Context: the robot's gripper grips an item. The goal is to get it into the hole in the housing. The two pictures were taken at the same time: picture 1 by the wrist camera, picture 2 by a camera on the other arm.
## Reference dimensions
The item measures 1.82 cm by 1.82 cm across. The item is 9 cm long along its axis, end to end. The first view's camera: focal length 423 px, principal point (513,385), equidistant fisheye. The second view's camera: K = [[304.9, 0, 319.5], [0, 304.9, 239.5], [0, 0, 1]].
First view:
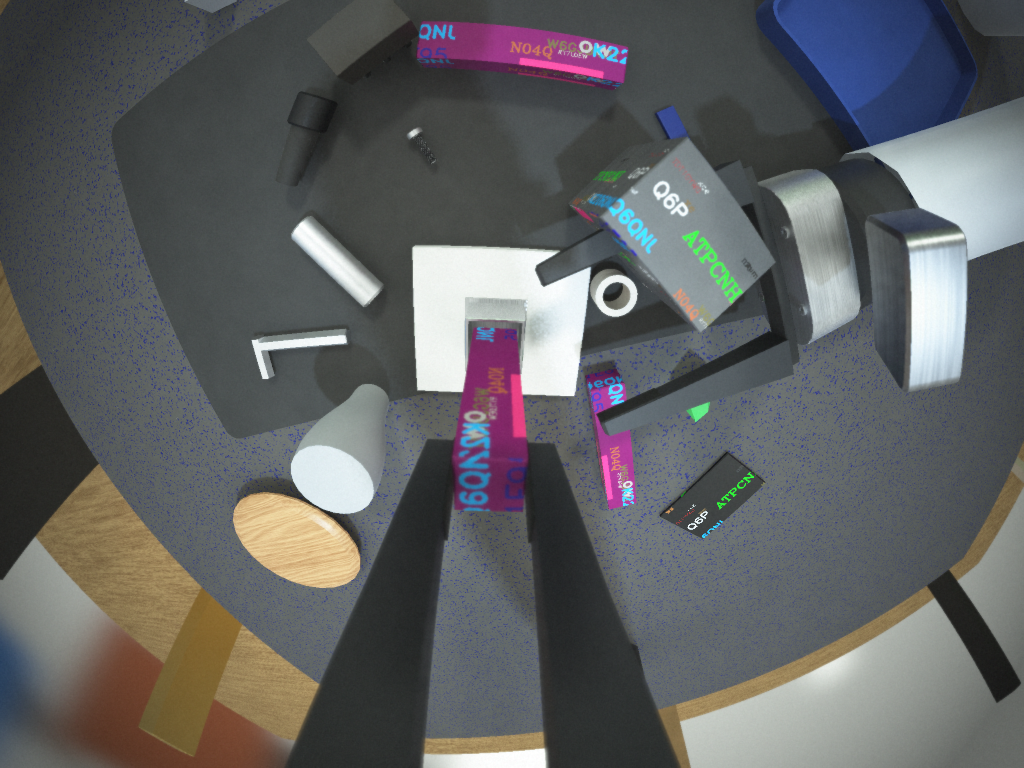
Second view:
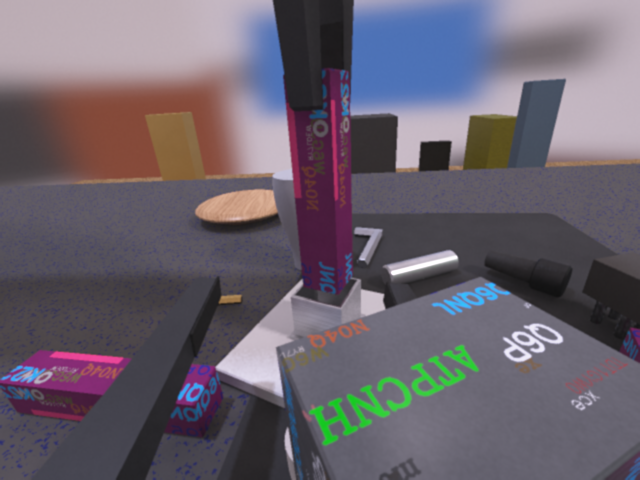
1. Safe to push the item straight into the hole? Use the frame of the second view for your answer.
Yes. It's lined up and straight, so slide it straight in.
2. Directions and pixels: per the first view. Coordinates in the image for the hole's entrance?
(494,346)
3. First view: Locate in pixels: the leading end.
(494,347)
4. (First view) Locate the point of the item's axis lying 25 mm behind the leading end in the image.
(493,372)
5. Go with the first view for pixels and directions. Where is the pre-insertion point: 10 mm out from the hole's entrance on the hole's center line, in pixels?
(494,355)
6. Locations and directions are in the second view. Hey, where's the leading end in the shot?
(328,281)
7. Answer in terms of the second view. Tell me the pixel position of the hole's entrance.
(326,287)
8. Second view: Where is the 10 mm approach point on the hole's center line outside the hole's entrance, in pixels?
(325,269)
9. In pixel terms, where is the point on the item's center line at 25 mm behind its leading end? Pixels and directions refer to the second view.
(326,234)
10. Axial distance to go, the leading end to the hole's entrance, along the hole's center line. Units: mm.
3 mm
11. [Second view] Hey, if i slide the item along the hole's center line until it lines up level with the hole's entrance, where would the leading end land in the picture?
(329,287)
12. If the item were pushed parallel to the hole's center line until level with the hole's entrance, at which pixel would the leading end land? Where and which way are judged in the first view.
(494,344)
